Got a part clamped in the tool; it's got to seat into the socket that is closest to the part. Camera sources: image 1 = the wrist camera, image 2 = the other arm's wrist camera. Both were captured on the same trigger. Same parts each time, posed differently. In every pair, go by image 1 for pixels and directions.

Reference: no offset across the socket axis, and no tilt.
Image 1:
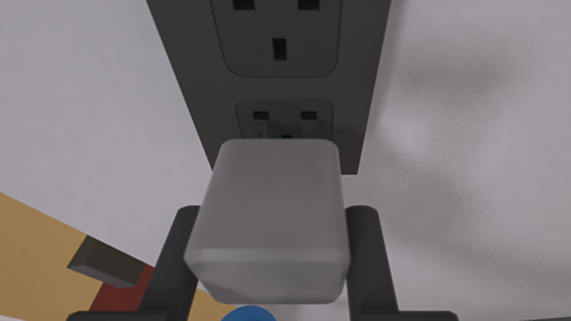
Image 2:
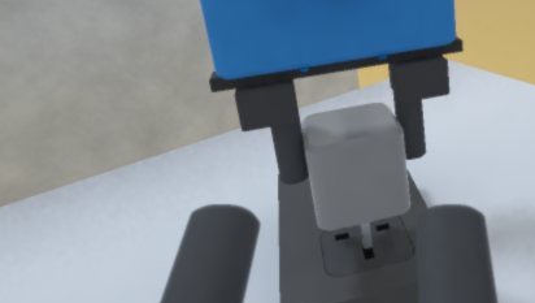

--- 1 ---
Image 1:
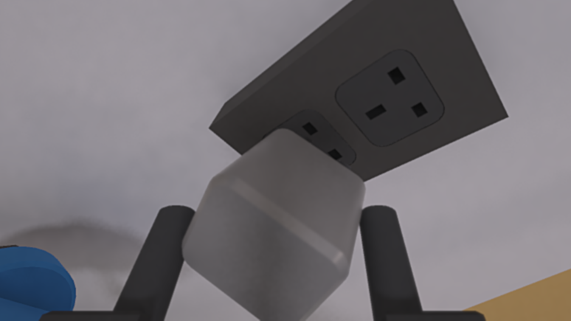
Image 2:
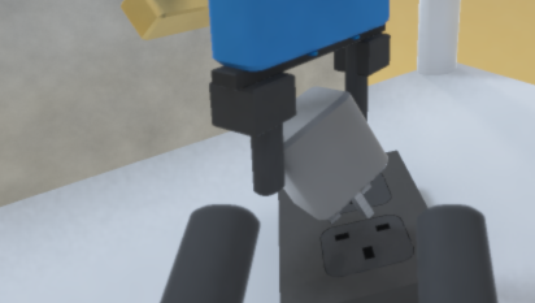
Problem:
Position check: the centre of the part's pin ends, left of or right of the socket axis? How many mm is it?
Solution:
Right, 3.7 mm

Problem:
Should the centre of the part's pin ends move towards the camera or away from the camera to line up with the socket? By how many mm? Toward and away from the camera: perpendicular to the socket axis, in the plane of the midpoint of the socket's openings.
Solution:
Away, 3.8 mm

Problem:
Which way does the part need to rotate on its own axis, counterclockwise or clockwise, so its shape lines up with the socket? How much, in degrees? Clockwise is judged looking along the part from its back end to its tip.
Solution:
Clockwise, 24 degrees

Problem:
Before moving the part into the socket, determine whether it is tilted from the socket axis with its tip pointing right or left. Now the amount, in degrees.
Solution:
Right, 14 degrees

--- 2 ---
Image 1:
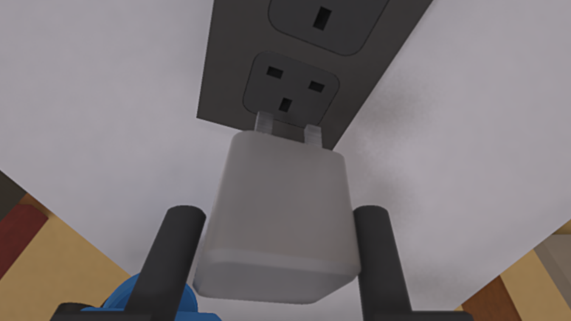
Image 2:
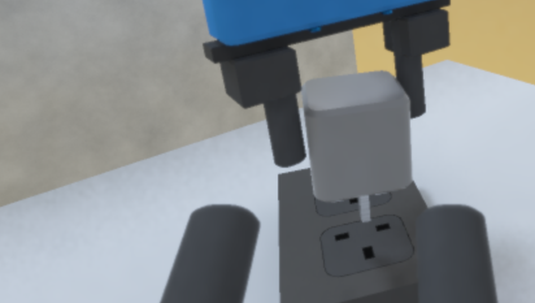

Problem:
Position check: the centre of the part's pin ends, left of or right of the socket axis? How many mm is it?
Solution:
Left, 1.4 mm

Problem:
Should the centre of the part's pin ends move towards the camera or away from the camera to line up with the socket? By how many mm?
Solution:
Towards, 5.7 mm

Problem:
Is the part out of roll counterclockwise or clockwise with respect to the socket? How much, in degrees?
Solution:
0 degrees

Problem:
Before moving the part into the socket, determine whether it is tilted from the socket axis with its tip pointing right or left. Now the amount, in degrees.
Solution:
Left, 2 degrees
